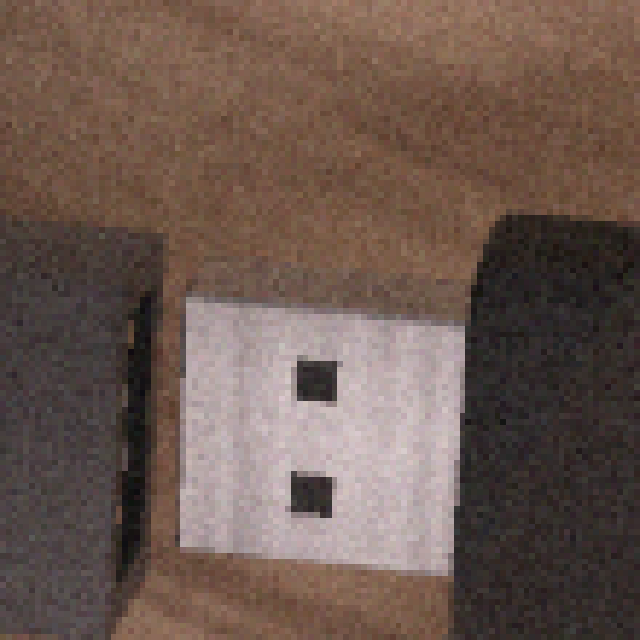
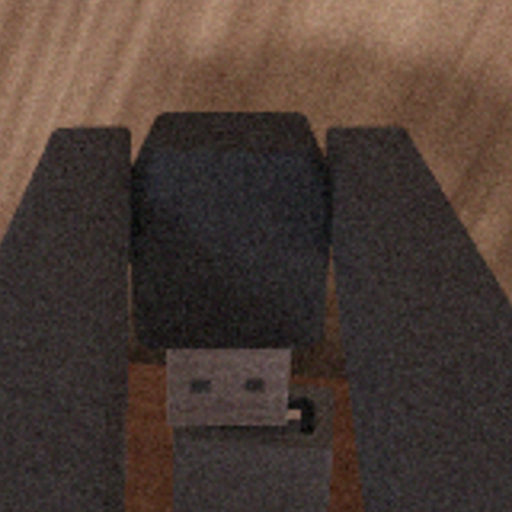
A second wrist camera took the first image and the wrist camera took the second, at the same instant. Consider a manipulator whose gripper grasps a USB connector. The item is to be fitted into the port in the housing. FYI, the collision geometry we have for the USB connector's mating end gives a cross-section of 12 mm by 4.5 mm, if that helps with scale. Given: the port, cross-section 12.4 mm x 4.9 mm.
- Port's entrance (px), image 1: [136, 434]
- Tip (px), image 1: [190, 401]
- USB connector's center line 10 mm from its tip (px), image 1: [425, 425]
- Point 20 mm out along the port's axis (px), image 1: [595, 478]
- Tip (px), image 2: [225, 410]
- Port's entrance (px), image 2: [254, 412]
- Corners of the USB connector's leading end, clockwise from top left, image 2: [166, 393], [283, 393], [286, 427], [166, 427]
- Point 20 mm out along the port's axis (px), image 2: [259, 261]
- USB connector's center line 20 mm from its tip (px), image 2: [229, 259]
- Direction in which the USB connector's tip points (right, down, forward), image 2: [0.00, 0.86, 0.51]
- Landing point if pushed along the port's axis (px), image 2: [225, 430]
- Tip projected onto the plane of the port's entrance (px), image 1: [124, 394]
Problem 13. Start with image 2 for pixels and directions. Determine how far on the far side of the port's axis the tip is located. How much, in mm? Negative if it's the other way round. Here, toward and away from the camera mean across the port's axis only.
-3
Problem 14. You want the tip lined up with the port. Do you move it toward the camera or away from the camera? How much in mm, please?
Away, 3 mm
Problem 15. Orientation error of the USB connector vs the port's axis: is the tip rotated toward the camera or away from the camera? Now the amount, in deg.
Away, 1 degree
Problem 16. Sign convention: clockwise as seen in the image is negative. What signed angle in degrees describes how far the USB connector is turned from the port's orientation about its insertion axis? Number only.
6
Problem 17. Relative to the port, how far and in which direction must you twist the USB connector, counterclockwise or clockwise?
Twist it 6° clockwise.
